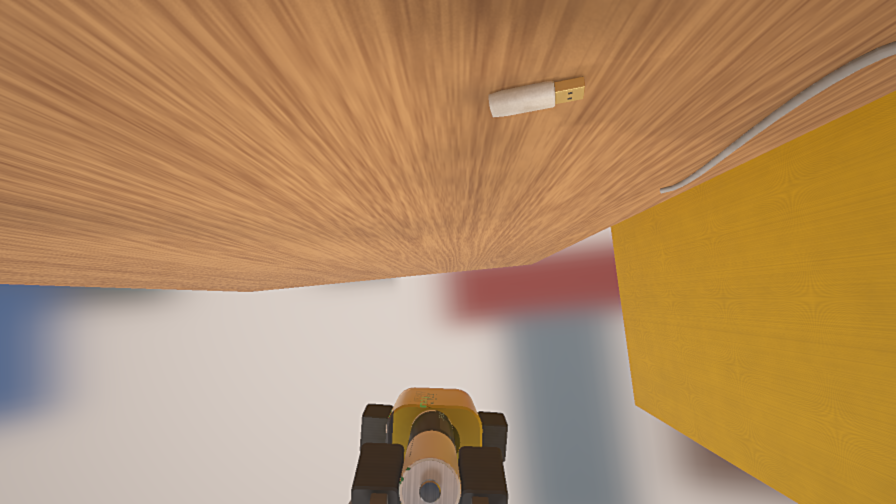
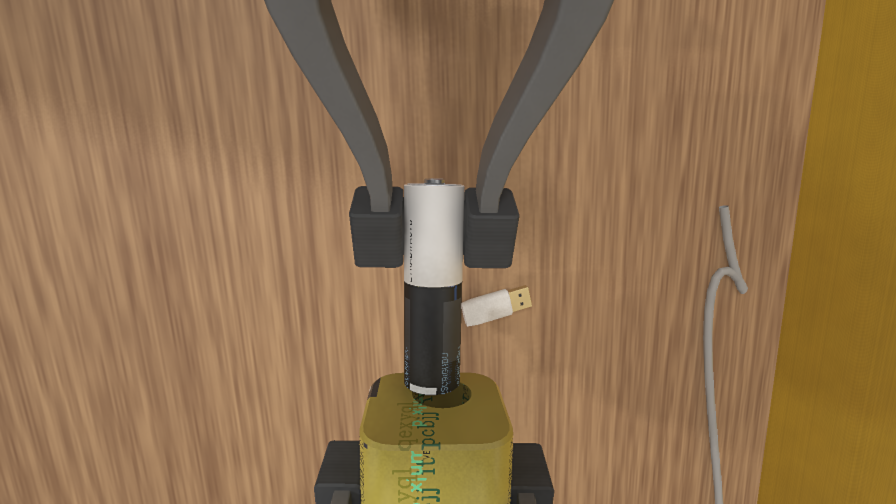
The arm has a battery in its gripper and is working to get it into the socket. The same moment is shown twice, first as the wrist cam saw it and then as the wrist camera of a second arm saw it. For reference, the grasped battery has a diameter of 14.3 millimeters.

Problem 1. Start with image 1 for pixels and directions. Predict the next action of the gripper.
Shift the battery 2 mm right and 4 mm toward the bottom of the picture. Then guide it straight in.
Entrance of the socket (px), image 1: [438, 441]
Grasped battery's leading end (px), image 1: [432, 431]
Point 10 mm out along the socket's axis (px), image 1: [438, 451]
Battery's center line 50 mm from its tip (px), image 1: [430, 490]
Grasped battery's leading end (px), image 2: [431, 382]
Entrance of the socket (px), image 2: [441, 392]
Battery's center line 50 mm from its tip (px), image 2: [434, 184]
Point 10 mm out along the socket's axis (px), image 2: [442, 354]
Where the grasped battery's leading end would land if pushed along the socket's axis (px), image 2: [431, 385]
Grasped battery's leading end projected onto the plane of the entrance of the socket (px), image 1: [432, 430]
